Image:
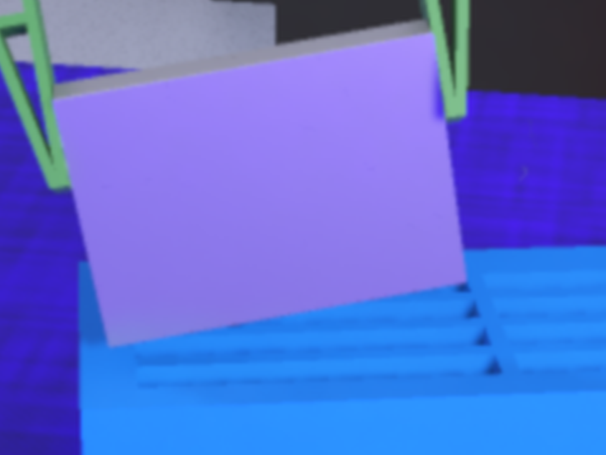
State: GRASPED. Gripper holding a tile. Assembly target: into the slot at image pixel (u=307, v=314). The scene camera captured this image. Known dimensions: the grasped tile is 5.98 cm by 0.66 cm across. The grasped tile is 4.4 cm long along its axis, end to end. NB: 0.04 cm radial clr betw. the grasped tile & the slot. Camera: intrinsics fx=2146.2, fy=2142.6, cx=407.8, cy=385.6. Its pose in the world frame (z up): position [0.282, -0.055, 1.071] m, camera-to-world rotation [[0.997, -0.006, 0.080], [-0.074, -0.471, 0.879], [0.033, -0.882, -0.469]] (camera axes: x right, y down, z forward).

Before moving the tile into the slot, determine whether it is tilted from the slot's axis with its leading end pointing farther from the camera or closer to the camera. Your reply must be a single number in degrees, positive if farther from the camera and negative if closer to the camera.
1.5
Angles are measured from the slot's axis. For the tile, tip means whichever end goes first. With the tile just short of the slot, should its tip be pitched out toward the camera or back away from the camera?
Out toward the camera
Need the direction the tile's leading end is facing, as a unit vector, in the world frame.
[0.17, 0.02, -0.99]
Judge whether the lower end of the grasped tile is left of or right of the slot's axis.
left
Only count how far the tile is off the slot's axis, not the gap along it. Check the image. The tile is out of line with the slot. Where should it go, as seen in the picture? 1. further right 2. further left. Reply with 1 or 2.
1
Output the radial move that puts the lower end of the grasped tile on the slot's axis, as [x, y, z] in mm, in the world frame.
[3.9, 16.1, 0.0]
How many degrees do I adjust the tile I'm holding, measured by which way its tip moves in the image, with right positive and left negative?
-9.5°
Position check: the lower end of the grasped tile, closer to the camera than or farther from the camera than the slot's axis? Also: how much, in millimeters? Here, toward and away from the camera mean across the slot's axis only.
closer, 16.2 mm
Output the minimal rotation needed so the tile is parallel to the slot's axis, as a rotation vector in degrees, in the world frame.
[-1, 10, 0]
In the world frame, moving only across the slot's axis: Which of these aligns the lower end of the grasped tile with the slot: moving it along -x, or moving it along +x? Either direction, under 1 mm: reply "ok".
+x
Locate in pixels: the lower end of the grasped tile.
[287, 306]
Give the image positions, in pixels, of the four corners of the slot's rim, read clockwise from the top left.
[132, 310], [474, 299], [481, 318], [133, 329]
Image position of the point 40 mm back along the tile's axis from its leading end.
[246, 83]
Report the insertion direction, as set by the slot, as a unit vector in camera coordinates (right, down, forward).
[-0.03, 0.88, 0.47]
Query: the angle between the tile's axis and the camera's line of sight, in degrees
63.0°
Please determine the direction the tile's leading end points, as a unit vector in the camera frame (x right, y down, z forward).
[0.13, 0.86, 0.49]
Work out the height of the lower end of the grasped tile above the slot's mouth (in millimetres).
9.4 mm
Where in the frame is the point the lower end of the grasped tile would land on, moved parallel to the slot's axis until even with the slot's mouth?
[286, 356]
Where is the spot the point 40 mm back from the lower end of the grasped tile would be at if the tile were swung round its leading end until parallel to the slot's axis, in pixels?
[288, 78]
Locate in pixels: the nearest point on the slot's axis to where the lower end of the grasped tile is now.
[307, 265]
